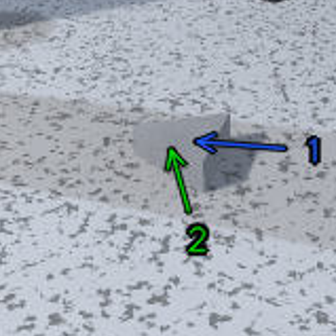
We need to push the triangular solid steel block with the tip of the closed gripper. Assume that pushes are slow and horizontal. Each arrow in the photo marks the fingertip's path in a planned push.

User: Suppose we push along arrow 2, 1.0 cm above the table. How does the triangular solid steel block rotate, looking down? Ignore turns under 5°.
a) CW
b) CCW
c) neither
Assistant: c
